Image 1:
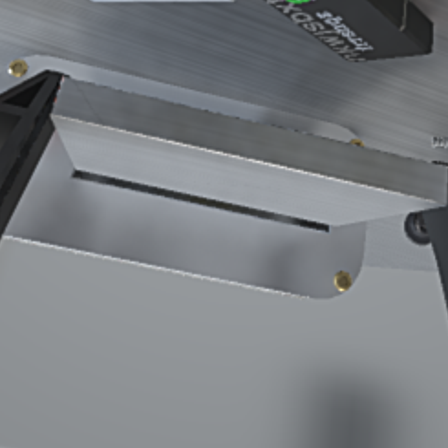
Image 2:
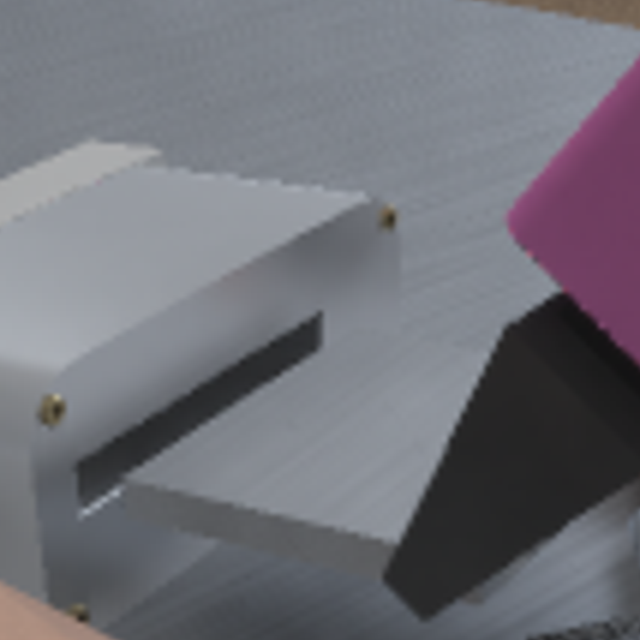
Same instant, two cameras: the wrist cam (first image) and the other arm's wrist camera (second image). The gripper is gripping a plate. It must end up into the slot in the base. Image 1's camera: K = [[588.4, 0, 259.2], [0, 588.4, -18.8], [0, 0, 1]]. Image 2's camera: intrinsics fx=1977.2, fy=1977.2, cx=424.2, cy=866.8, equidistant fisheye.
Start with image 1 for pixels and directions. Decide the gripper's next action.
It's lined up and straight, so push it straight in.
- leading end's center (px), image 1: (211, 185)
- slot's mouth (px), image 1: (207, 189)
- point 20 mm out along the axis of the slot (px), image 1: (217, 179)
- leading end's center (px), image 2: (248, 414)
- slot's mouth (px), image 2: (210, 405)
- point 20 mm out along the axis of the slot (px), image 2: (312, 426)
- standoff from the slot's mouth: 8 mm
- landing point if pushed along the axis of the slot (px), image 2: (210, 406)
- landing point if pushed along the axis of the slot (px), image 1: (207, 188)

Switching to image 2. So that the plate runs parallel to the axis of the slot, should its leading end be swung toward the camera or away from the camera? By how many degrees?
0.0 deg
